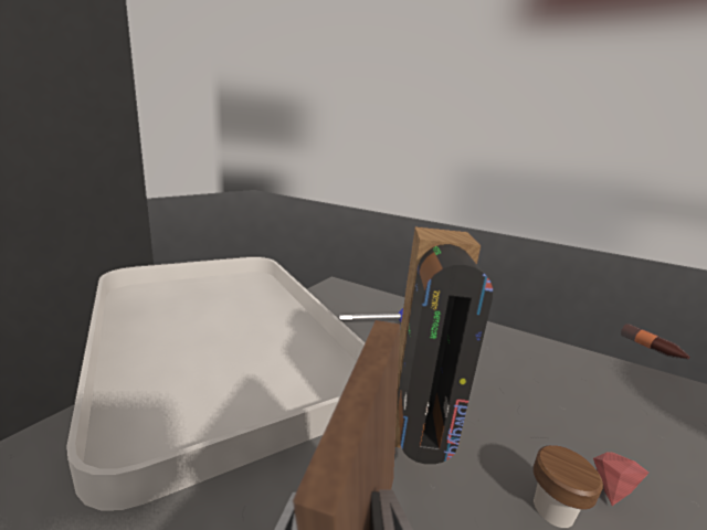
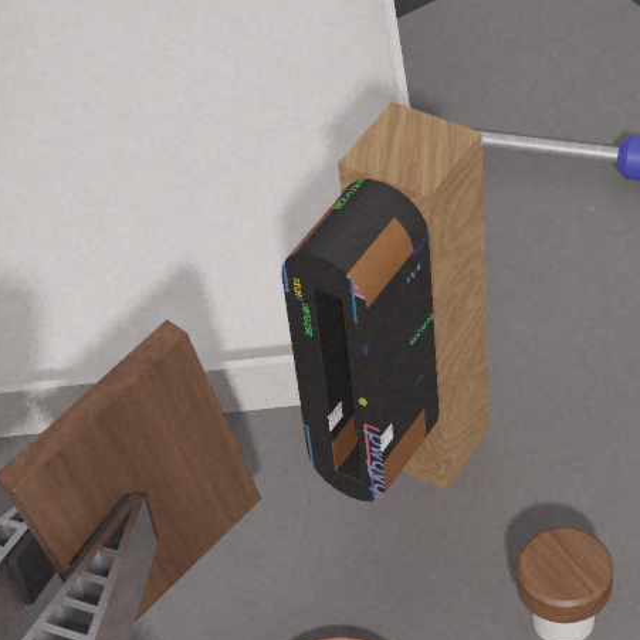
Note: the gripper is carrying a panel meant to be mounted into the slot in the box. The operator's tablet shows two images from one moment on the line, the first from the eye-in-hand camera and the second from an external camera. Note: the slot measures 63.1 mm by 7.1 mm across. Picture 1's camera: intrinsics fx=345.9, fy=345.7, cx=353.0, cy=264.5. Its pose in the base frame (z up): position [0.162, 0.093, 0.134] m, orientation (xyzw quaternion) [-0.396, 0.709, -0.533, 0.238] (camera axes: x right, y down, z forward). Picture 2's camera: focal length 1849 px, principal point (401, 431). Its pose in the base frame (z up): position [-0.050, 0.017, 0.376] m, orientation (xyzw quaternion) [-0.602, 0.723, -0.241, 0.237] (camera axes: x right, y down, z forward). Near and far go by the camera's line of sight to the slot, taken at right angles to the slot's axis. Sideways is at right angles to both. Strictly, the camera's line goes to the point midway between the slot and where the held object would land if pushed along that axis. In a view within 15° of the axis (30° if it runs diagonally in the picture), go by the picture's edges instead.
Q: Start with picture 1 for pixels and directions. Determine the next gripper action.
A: Swing the panel's back end 14° right and 4° to the near side, pivoting on its leading end. Twist it 5° clockwise, as seen from its back end. Move the panel 19.9 mm right and 5.2 mm to the far side. Then guide it straight in.
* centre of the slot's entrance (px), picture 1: (443, 378)
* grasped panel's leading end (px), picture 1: (385, 408)
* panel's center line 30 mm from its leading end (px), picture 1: (356, 507)
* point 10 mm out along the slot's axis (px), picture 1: (448, 397)
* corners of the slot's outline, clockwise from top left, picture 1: (448, 295), (471, 298), (439, 449), (420, 446)
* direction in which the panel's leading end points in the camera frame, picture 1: [0.30, -0.40, 0.86]
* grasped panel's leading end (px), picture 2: (216, 413)
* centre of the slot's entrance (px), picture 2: (338, 390)
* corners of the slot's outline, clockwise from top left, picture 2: (312, 288), (341, 300), (361, 482), (336, 470)
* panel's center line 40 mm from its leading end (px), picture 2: (88, 535)
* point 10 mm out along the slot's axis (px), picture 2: (314, 420)
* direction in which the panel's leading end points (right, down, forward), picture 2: [0.67, -0.66, 0.34]
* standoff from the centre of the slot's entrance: 18.9 mm
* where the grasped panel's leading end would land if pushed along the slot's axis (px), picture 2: (262, 358)
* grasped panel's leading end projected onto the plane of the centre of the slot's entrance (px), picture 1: (385, 370)
